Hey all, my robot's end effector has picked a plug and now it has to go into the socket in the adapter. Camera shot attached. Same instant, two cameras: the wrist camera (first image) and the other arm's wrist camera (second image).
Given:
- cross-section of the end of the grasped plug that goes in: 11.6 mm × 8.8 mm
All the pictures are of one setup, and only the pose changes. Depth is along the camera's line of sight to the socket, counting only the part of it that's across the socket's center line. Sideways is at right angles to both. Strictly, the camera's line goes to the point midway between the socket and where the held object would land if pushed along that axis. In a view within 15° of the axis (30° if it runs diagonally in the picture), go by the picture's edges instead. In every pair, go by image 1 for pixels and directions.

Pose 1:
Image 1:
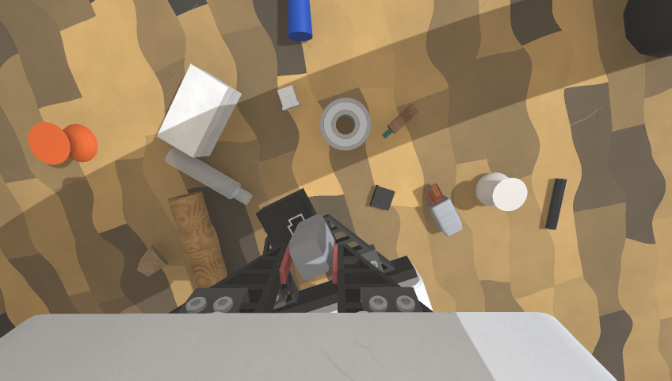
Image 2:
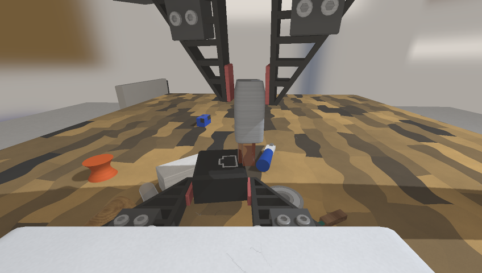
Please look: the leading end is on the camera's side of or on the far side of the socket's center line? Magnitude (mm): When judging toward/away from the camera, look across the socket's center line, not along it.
camera's side, 5.3 mm

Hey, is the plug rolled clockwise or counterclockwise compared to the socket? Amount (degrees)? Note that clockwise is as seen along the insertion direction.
clockwise, 1°

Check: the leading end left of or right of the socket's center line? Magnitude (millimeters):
right, 9.3 mm

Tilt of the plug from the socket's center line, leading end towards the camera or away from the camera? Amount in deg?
0°

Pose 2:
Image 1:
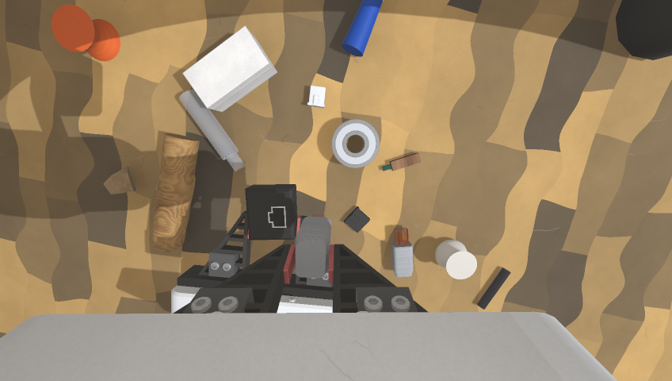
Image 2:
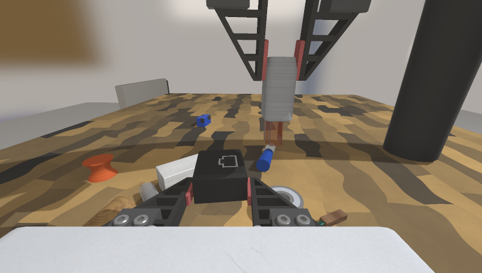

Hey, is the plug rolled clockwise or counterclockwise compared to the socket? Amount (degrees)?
clockwise, 4°

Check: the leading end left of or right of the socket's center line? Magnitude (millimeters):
right, 23.1 mm

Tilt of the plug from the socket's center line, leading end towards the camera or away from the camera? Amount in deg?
0°

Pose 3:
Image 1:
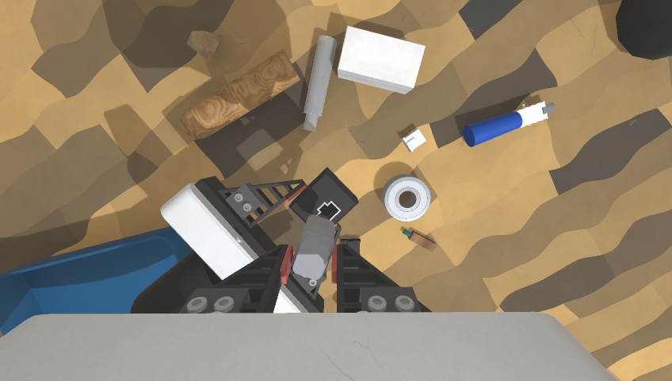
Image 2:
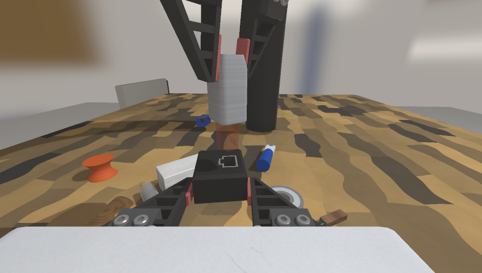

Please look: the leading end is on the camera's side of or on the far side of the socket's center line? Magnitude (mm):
far side, 3.9 mm

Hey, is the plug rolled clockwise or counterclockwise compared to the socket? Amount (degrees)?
counterclockwise, 25°

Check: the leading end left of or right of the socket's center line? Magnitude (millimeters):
left, 4.0 mm

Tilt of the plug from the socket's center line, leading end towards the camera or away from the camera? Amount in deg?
0°

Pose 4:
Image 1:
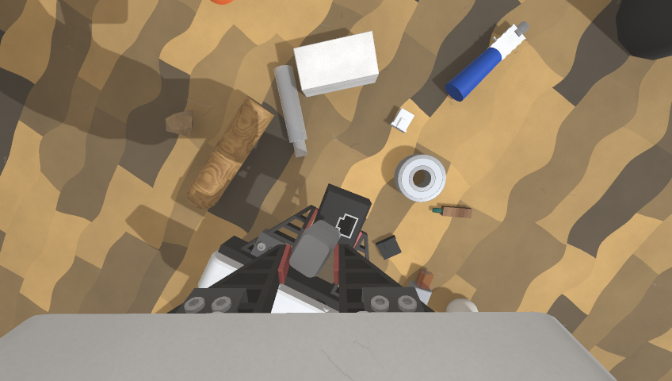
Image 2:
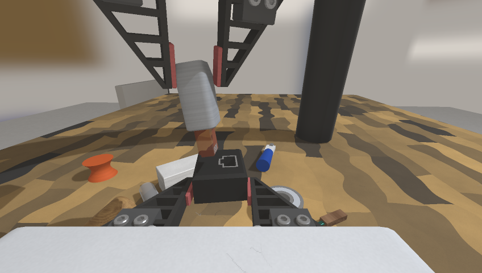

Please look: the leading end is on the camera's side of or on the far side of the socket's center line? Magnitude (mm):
far side, 3.2 mm

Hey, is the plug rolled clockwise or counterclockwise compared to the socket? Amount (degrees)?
clockwise, 9°

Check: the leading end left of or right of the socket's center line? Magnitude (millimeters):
left, 12.0 mm

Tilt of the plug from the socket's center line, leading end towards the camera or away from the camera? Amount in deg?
away, 8°
